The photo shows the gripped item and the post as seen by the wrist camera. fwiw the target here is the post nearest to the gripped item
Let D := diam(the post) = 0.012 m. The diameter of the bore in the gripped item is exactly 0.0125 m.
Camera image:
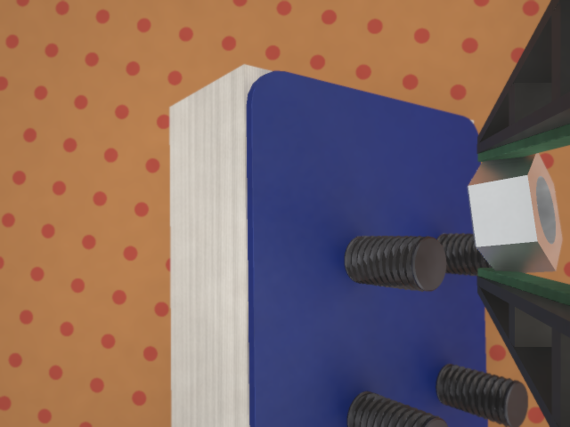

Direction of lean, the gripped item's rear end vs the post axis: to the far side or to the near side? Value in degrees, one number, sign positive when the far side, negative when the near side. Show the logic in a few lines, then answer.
If it were straight, the gripped item would be seen about 61° from end-on
It's seen about 72° from end-on
Its rear end leans 72 - 61 = 11° to the far side, so its leading end points to the near side
Answer: +11

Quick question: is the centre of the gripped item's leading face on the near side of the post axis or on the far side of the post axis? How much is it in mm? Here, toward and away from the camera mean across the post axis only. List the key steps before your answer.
Leading end at (488, 217), post at (431, 264)
Gap along the axis ≈ 11.0 mm
Pushed straight on, it lands at (439, 219)
Its miss has a component of 8.5 px to the far side
Scale that way ≈ 2.83 px/mm
Offset = 8.5 / 2.83 = 3.0 mm
Answer: far side, 3.0 mm

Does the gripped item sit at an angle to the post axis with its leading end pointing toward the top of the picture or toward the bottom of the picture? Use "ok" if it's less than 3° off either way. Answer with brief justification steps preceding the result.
Leading end at (488, 217)
10 mm back along its center line: (545, 210)
If it were straight, that would be at (542, 215)
The difference has a component of 6.5 px toward the top of the picture
At about 5.55 px/mm, that's 6.5 / 5.55 = 1.2 mm
Its rear end leans asin(1.2 / 10) = 7° that way, so its leading end points toward the bottom of the picture
Answer: down

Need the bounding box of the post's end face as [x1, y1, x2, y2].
[414, 236, 447, 291]

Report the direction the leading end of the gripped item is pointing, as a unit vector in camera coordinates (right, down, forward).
[-0.74, 0.14, 0.65]
